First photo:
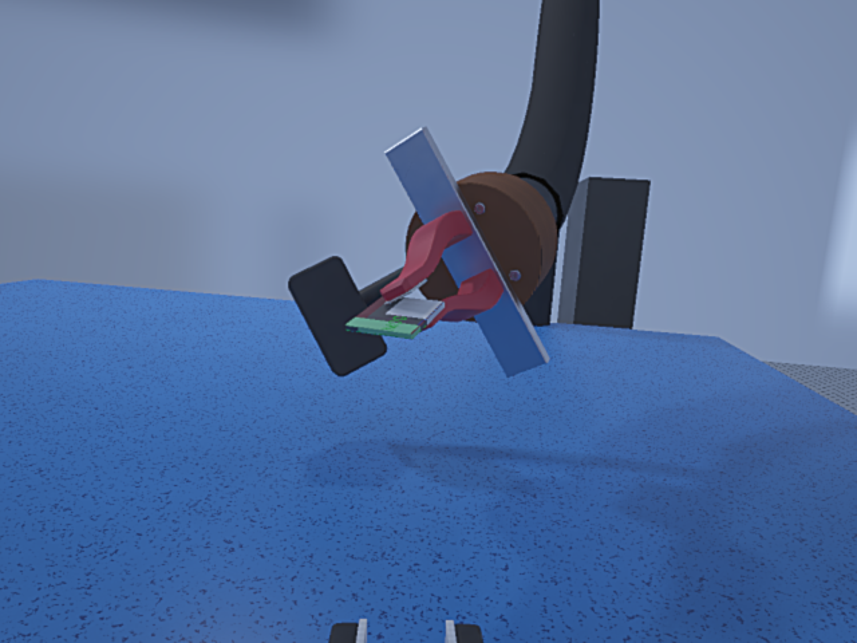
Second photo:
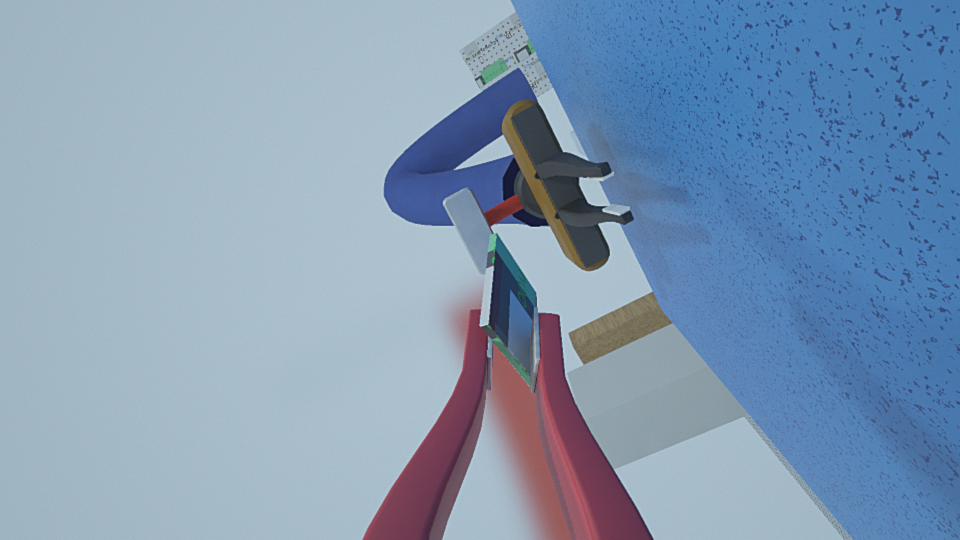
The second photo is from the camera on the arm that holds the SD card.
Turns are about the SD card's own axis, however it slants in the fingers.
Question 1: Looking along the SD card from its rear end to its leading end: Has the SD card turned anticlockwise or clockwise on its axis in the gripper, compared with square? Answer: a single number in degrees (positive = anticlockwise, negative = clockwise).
+31
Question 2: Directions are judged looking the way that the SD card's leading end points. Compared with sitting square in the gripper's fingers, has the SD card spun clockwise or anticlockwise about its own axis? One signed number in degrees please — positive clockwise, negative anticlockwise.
-31
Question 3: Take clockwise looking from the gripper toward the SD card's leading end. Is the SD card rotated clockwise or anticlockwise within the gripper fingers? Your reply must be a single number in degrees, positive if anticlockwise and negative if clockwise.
+31
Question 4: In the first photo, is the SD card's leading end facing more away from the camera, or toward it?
toward
